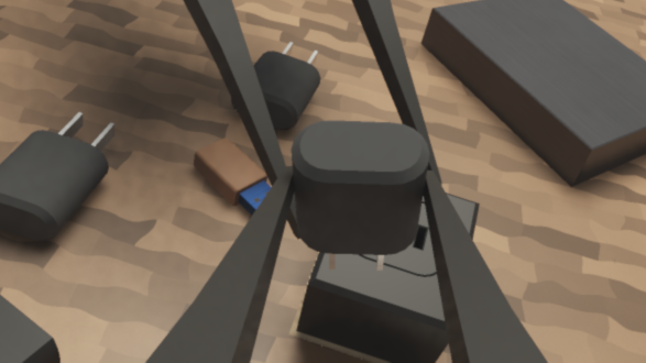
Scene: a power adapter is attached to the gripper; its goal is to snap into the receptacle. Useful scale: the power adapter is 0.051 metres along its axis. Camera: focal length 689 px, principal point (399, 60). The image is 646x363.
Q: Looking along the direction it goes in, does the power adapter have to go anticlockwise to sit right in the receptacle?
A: No
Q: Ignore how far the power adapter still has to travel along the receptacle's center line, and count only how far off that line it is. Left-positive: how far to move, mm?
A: -9 mm
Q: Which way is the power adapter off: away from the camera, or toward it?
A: toward
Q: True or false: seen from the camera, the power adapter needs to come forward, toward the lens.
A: False
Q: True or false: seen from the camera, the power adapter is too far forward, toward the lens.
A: True
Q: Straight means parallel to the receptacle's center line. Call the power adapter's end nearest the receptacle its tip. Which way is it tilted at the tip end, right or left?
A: right
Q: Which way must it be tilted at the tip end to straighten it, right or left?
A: left
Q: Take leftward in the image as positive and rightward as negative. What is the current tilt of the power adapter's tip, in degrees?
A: -8°
